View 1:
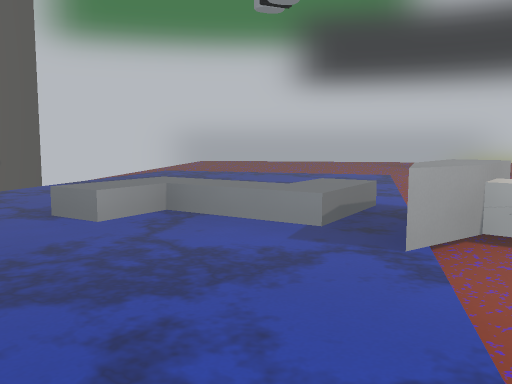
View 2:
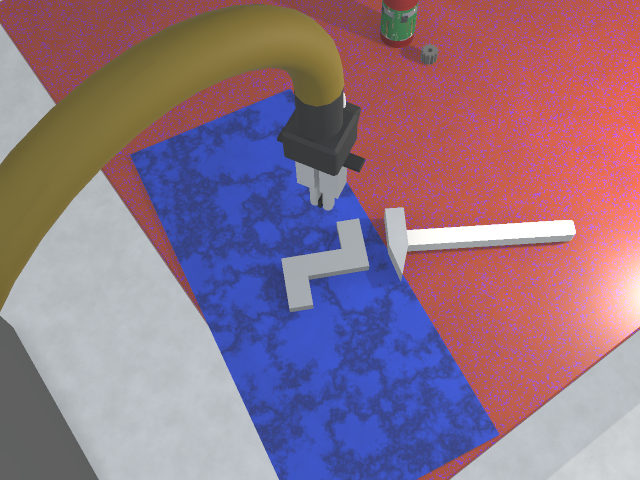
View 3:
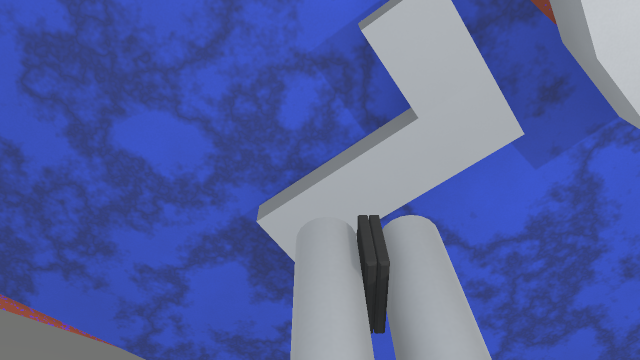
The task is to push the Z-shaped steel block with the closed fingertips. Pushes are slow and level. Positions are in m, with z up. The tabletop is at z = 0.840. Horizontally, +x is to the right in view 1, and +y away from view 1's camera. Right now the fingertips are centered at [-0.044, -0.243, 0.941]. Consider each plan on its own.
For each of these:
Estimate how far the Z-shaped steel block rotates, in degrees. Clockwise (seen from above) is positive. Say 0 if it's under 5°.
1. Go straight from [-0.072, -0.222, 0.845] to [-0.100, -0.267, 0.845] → -29
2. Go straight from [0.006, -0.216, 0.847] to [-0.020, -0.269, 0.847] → 19
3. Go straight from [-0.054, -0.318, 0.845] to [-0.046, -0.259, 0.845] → -40
